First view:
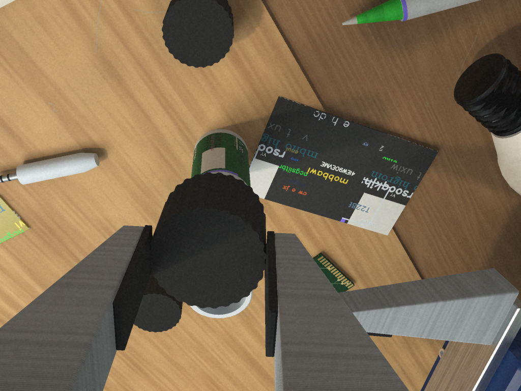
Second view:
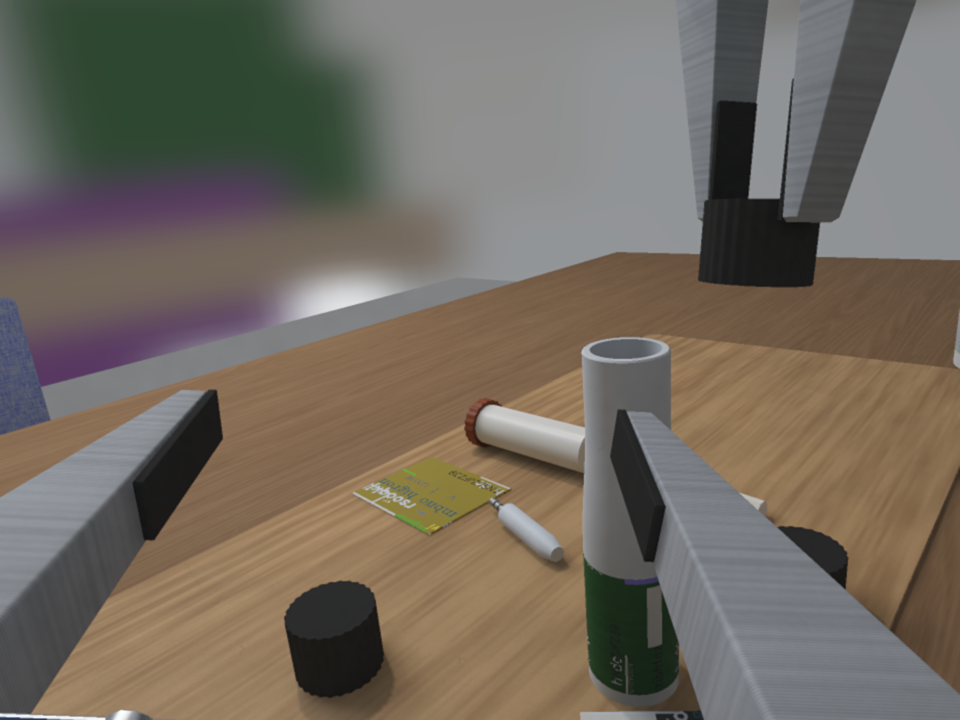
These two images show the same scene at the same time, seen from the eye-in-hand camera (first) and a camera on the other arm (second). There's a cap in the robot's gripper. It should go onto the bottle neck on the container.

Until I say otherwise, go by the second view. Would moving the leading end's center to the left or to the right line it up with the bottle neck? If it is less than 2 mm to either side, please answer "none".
Left
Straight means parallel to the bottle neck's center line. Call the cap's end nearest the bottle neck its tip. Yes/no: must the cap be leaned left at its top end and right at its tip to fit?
yes
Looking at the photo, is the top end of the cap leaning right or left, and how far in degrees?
Right, 4°
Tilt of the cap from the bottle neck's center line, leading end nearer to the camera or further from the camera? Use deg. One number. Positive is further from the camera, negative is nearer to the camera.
-7
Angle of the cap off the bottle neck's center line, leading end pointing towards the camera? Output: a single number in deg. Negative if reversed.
7
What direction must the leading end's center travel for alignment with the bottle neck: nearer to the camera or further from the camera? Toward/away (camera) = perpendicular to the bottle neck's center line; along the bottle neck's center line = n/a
Nearer
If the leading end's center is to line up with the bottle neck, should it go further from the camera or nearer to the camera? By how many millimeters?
Nearer, 20.9 mm
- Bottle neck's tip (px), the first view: [219, 294]
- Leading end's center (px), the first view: [214, 219]
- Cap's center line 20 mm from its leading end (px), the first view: [207, 257]
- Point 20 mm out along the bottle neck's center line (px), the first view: [218, 340]
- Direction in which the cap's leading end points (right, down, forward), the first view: [0.00, -0.42, 0.91]
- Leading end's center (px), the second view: [753, 282]
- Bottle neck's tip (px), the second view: [625, 348]
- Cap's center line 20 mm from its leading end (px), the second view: [761, 204]
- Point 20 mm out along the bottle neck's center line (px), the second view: [623, 270]
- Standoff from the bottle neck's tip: 12.0 mm
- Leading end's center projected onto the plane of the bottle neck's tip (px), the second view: [752, 326]
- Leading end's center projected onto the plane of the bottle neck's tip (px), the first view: [215, 196]
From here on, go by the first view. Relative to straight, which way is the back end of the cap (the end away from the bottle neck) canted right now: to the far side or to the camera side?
Camera side
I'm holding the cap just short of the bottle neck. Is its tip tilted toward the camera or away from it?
Away from the camera.
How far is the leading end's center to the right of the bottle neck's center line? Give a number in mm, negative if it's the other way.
-1.8
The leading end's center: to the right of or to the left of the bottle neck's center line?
Left
